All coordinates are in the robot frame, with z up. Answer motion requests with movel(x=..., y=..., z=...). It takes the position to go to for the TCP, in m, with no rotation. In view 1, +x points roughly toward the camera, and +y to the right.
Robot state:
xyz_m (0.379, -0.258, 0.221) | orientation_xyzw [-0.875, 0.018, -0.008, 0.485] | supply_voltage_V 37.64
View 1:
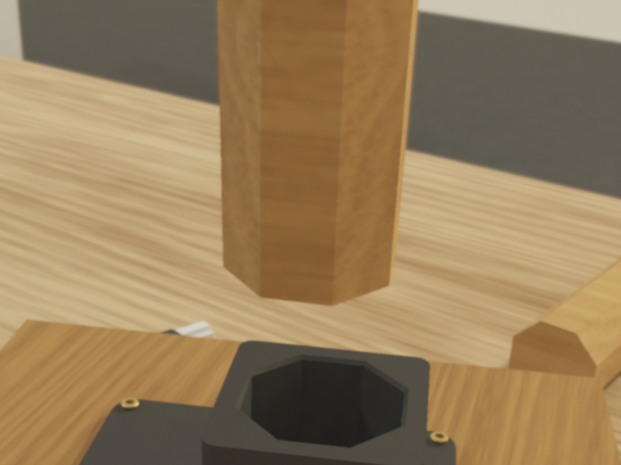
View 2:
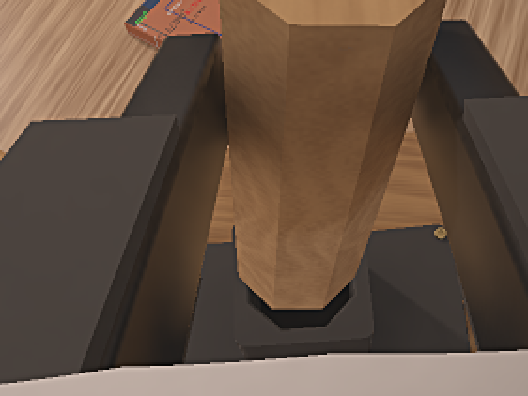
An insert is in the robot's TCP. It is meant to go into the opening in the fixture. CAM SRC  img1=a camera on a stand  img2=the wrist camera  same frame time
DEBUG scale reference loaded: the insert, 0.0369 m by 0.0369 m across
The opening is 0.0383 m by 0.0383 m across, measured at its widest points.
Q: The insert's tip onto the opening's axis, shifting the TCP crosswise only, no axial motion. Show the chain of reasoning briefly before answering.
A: Now at (0.379, -0.258, 0.221)
Move by (0.000, 0.005, 0.000)
x: 0.379 + 0.000 = 0.379
y: -0.258 + 0.005 = -0.253
z: 0.221 + 0.000 = 0.221
Answer: movel(x=0.379, y=-0.253, z=0.221)

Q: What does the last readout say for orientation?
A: [-0.875, 0.018, -0.008, 0.485]

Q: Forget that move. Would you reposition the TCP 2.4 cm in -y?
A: movel(x=0.379, y=-0.282, z=0.221)
